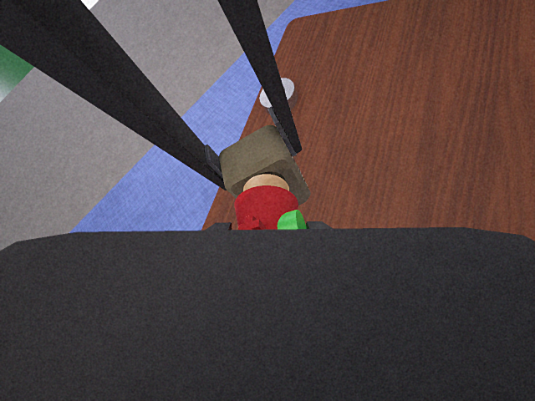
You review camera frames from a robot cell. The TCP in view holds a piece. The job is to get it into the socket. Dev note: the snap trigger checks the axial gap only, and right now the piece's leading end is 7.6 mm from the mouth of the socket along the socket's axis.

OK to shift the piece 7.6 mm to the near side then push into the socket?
Not yet. That move goes the wrong way. Tilt the piece's rear end 14° right and 3° to the far side, pivoting on its tip. Shift the piece 7.6 mm to the far side. Then guide it straight in.
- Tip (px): (266, 189)
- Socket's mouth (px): (265, 187)
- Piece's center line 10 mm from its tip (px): (266, 209)
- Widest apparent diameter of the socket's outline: 43 px
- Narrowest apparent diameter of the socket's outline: 28 px
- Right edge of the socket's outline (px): (285, 180)
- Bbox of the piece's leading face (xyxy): [244, 174, 288, 203]
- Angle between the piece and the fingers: 29°
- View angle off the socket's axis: 50°
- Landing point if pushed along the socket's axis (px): (261, 176)
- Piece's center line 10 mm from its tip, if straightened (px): (272, 209)
